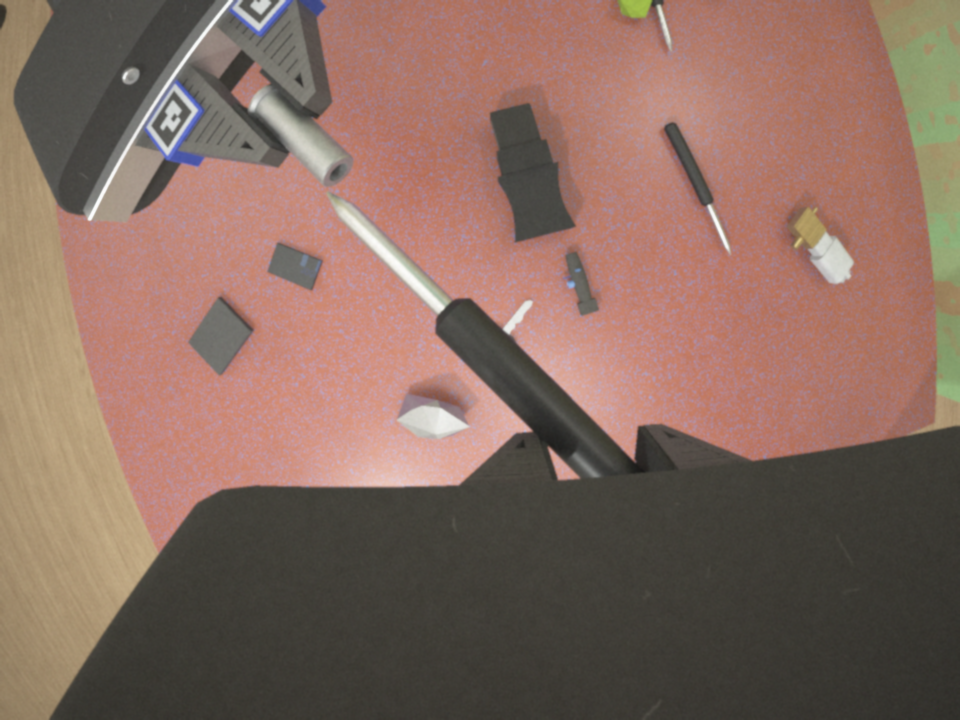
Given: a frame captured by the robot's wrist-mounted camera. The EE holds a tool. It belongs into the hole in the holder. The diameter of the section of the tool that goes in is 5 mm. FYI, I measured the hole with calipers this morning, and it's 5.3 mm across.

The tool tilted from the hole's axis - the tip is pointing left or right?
left
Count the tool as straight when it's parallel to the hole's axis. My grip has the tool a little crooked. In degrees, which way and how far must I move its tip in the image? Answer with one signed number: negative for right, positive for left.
-2°
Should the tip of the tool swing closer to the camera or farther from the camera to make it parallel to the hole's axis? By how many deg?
2° closer
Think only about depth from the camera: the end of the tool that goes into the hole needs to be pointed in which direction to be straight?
Toward the camera
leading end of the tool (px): (327, 192)
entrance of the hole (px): (338, 172)
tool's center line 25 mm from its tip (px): (398, 262)
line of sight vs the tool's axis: 60°
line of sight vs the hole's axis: 61°
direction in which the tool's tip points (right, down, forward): [-0.71, -0.70, 0.07]
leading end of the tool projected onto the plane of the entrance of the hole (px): (323, 188)
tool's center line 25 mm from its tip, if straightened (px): (397, 265)
